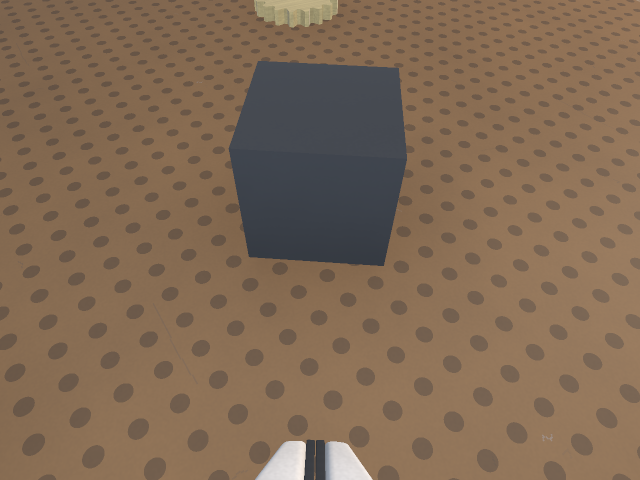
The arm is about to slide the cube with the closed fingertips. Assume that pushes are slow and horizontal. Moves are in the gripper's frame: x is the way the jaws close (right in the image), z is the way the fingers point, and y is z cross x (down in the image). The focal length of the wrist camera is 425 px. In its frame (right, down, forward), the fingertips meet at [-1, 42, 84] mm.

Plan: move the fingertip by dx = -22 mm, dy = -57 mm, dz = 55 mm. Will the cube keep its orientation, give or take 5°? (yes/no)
no

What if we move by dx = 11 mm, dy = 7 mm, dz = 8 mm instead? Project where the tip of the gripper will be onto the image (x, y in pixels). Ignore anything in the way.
[364, 463]

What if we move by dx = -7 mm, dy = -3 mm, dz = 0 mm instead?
[282, 434]
